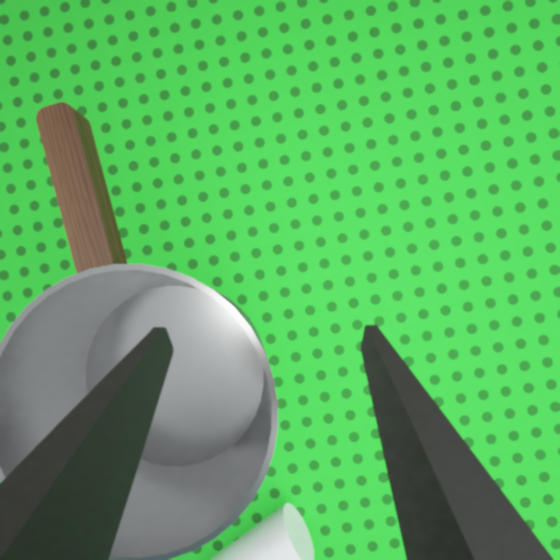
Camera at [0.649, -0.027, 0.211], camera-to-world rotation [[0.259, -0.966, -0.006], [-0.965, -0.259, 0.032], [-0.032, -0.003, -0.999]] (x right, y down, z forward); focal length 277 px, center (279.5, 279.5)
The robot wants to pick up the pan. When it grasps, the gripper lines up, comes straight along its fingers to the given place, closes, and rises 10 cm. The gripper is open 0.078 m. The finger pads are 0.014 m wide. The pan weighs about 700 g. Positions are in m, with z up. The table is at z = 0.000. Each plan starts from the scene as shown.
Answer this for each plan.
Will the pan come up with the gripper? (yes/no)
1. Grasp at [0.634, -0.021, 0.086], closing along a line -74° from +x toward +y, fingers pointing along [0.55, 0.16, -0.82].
no
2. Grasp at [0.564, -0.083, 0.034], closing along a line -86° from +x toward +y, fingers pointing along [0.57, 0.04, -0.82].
no
